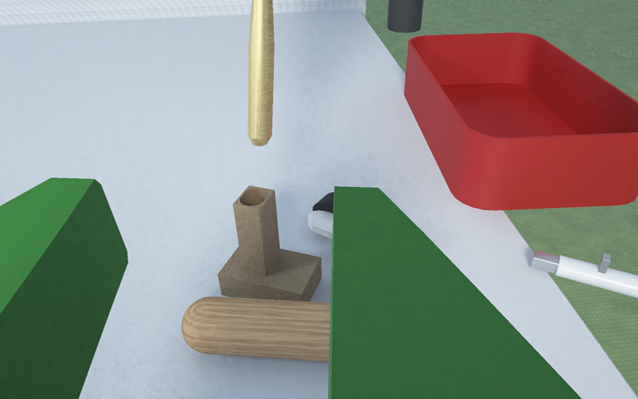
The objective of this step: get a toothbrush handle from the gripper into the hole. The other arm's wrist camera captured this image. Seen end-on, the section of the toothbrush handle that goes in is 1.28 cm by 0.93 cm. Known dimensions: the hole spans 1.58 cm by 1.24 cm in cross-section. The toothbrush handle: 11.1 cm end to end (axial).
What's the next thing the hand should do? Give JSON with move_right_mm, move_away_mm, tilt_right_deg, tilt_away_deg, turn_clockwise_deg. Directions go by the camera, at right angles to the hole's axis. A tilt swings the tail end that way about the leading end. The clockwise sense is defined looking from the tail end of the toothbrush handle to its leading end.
{"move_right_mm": -5.4, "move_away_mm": 3.3, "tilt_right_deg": -7, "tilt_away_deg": -12, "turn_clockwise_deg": -2}
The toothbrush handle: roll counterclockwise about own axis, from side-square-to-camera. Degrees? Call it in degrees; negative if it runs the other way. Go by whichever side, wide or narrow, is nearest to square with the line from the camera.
-27
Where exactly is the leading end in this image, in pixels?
(259, 144)
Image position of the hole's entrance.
(254, 196)
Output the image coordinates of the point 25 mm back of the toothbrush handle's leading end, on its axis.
(260, 87)
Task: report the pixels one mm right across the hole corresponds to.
2.1
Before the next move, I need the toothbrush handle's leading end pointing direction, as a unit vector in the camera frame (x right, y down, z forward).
[-0.07, 0.93, 0.36]
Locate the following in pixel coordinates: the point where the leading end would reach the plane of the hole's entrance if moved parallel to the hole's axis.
(265, 199)
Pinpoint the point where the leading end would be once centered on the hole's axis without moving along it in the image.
(247, 141)
